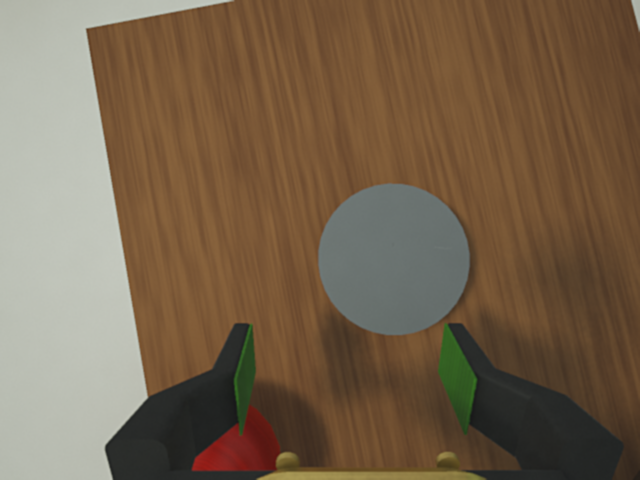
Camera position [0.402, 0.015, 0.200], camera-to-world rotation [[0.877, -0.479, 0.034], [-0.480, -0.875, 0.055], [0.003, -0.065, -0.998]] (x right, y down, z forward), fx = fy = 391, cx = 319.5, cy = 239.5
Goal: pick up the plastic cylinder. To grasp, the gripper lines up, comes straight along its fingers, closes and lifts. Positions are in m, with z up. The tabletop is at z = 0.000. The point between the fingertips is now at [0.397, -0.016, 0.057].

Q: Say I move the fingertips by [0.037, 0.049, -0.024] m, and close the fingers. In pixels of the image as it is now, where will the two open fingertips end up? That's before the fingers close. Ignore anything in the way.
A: [285, 193] and [440, 193]

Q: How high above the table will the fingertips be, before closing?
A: 0.034 m

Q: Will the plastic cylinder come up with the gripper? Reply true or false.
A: false

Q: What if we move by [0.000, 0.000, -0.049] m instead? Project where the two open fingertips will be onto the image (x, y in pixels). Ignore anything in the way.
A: [271, 326] and [409, 326]

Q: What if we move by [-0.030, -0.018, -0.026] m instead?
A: [222, 406] and [381, 406]
